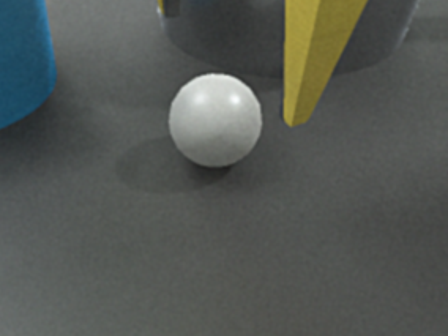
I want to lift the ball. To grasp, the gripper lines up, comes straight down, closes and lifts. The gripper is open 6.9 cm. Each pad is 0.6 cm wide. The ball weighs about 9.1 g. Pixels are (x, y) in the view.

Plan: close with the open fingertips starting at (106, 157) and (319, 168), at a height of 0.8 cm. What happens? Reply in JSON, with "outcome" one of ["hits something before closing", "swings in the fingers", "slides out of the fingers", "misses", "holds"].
{"outcome": "slides out of the fingers"}
